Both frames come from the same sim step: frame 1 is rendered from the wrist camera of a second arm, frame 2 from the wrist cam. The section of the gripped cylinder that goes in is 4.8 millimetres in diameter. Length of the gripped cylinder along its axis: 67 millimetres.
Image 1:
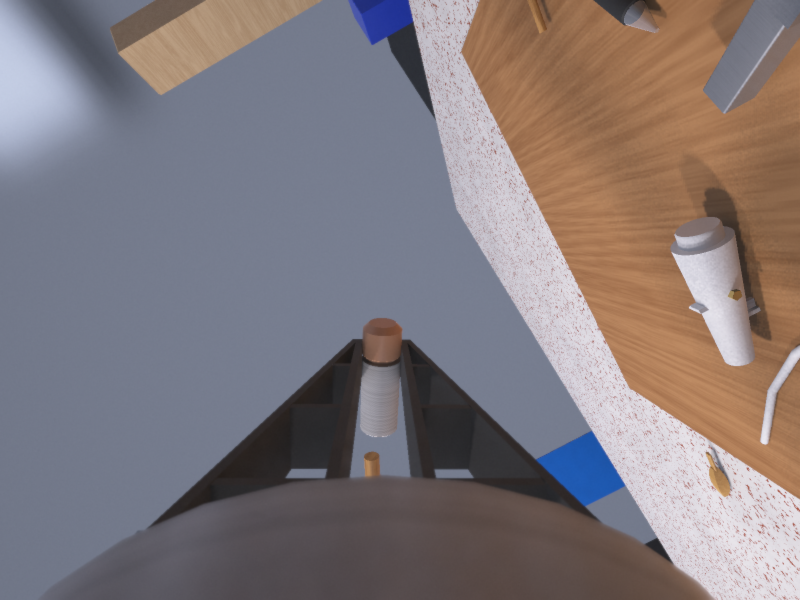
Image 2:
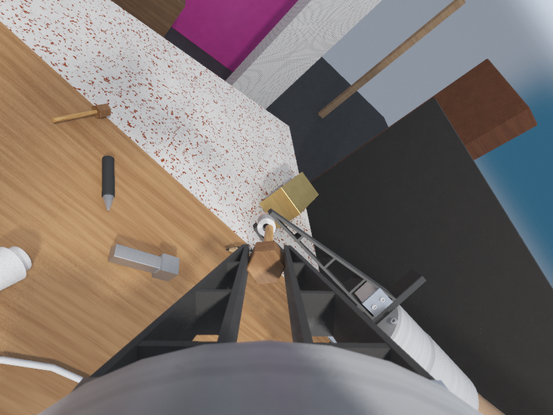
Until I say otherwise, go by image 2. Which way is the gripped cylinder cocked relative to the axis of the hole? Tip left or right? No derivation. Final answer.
right
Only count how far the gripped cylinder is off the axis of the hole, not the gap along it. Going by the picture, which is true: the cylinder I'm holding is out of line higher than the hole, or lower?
higher
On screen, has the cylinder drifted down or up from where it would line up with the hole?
Up
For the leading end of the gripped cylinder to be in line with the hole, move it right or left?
left
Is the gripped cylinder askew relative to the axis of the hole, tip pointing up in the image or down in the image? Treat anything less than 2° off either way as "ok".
up
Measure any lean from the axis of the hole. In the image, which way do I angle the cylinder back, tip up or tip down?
Tip down
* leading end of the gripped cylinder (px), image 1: (371, 456)
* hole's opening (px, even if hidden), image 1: (378, 427)
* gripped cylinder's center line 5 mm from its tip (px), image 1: (372, 469)
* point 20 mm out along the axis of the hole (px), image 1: (376, 481)
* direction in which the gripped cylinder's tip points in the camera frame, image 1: [-0.03, -0.95, -0.30]
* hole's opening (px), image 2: (266, 227)
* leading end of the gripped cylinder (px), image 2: (269, 228)
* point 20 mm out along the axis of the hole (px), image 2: (267, 233)
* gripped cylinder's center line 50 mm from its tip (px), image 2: (266, 255)
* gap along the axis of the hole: 10 mm
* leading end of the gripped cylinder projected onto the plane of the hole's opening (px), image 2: (269, 225)
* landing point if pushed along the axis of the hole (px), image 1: (372, 427)
